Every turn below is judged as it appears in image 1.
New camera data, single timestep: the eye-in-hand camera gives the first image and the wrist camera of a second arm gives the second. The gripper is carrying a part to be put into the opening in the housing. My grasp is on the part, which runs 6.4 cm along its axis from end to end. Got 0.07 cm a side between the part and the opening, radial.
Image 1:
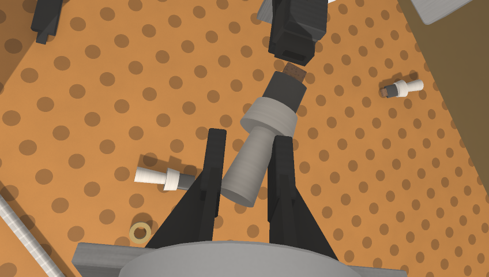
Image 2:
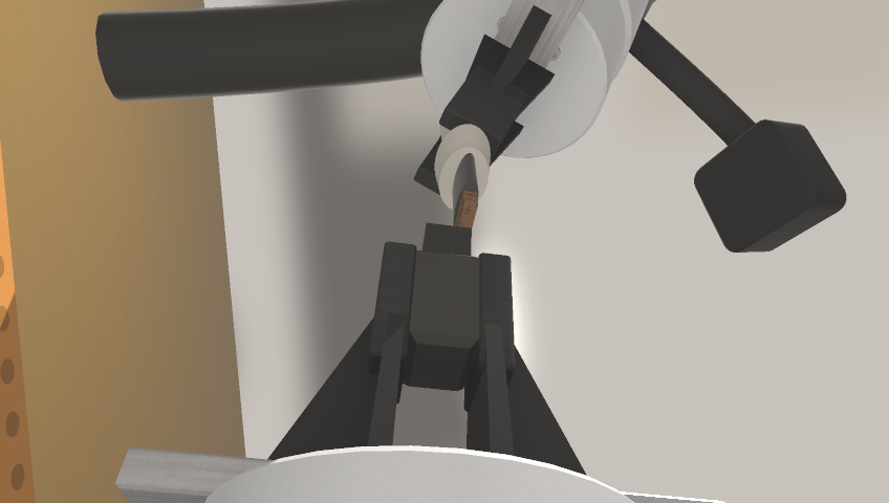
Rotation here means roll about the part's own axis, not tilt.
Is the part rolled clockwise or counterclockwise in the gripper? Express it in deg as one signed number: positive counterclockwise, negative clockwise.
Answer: -9
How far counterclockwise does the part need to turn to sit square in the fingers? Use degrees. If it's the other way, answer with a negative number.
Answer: 9
